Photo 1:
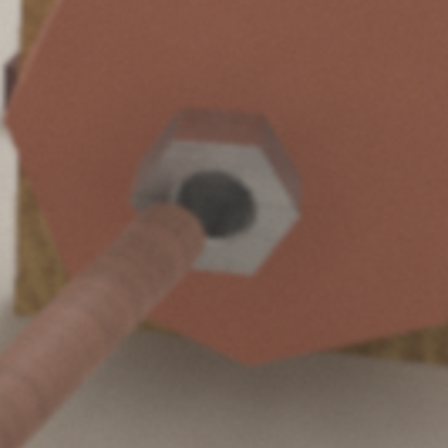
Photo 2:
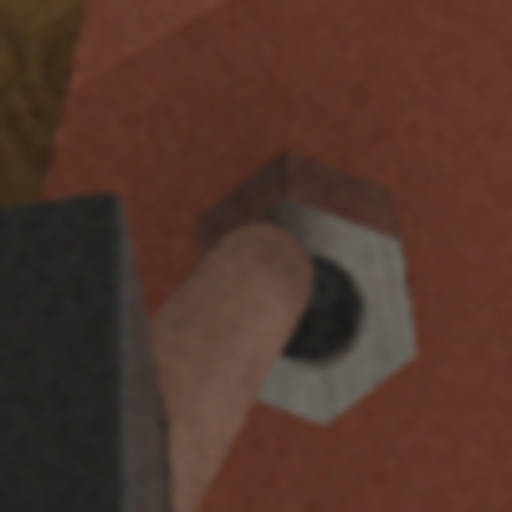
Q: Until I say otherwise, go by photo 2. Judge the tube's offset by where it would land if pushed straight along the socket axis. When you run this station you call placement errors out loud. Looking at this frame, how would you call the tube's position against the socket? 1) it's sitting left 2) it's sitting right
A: 1
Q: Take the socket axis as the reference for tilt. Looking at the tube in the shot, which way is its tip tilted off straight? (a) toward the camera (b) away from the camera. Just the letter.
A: b
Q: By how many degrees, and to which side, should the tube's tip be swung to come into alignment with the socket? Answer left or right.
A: 4 degrees, left
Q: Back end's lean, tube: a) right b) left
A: b
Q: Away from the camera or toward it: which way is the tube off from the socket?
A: toward
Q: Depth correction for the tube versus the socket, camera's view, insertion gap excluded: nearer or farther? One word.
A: farther
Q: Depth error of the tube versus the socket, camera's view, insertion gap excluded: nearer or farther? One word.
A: nearer
